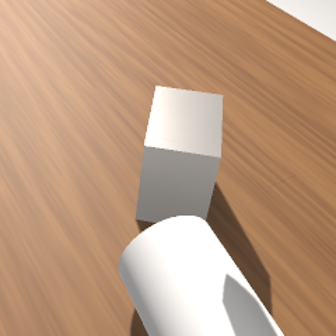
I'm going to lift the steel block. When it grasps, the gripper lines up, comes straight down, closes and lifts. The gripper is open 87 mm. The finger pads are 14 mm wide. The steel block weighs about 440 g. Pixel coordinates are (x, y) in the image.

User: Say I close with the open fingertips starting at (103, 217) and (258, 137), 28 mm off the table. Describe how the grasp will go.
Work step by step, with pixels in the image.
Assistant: Way in: clear.
The fingers overlap it by 16 mm from their tips.
They meet a corner or a slope.
That's too steep for friction to hold.
Answer: It slips out as the fingers close.
